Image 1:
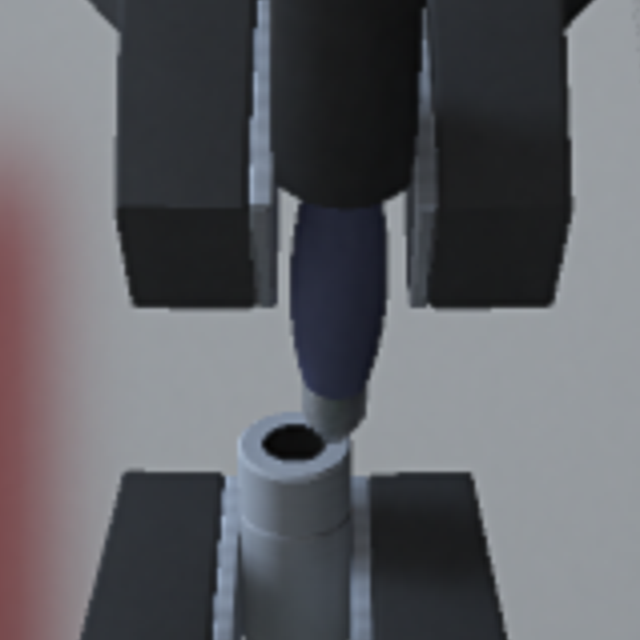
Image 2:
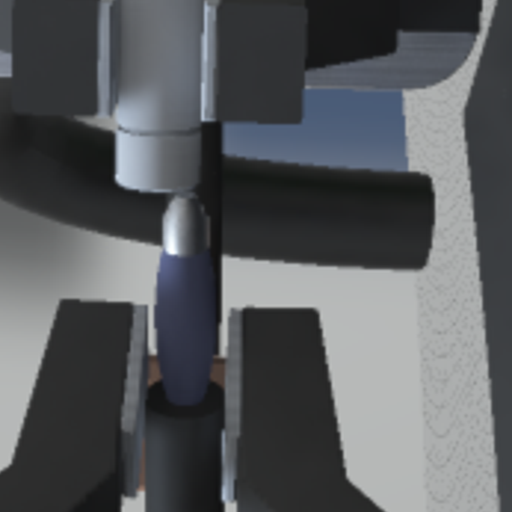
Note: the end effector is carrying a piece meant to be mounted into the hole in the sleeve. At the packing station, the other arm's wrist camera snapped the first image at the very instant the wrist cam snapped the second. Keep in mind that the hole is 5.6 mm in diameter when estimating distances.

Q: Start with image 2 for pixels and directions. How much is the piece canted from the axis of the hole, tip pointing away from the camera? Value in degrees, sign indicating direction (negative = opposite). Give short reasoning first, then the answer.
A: Tip at [185, 194]
30 mm back along its center line: [185, 406]
If it were straight, that would be at [178, 422]
The difference has a component of 14.0 px further from the camera
At about 3.2 px/mm, that's 14.0 / 3.2 = 4.4 mm
Its rear end leans asin(4.4 / 30) = 8° that way, so its tip points nearer to the camera
Answer: -8
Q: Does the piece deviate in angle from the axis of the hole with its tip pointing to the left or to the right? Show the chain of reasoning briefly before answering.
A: Tip at [185, 194]
30 mm back along its center line: [185, 406]
If it were straight, that would be at [178, 422]
The difference has a component of 6.7 px to the right
At about 7.9 px/mm, that's 6.7 / 7.9 = 0.8 mm
Its rear end leans asin(0.8 / 30) = 2° that way, so its tip points to the left
Answer: Left
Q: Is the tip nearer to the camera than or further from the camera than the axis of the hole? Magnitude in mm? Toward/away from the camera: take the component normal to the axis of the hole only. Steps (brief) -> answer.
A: Image 2: tip at [185, 194], hole at [157, 182]
Image 1: tip at [333, 434], hole at [294, 442]
Let g be the gap along the axis, d the offset away from image 2's camera, and s the offset to the right in image 2
s ≈ 3.3 mm
In image 2 it looks 1.3 mm out along the axis: 0.97 g - 0.23 d = 1.3
In image 1 it looks 0.7 mm out along the axis: 0.79 g - 0.61 d - 0.04 s = 0.7
Solving: g = 1.5 mm, d = 0.5 mm
Answer: Further, 0.5 mm
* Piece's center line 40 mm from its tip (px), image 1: [347, 31]
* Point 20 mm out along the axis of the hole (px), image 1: [291, 244]
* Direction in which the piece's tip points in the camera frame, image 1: [-0.02, 0.88, 0.48]
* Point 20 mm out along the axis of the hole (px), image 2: [153, 340]
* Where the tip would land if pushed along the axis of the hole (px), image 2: [186, 182]
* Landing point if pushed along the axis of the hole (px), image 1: [333, 448]
